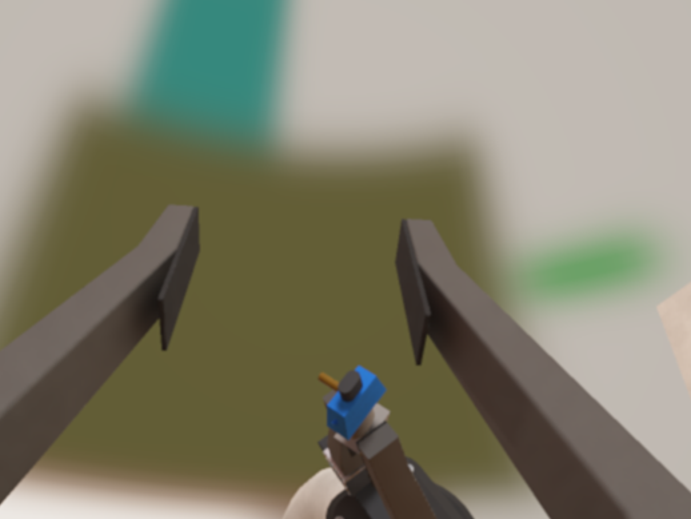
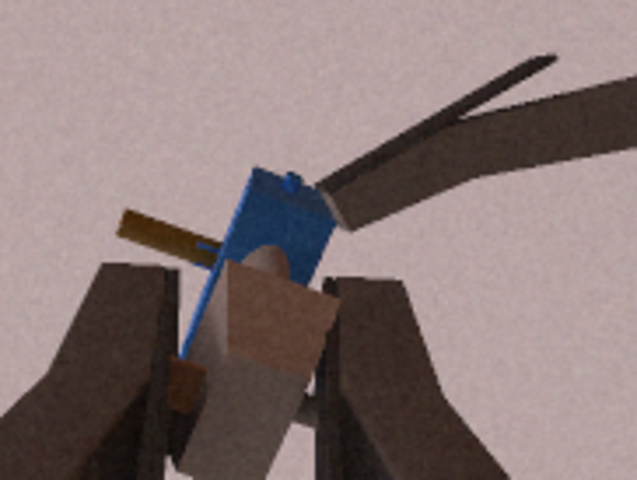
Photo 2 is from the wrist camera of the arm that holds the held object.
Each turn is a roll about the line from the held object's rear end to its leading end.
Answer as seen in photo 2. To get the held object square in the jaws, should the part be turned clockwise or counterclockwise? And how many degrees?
Counterclockwise, 18°
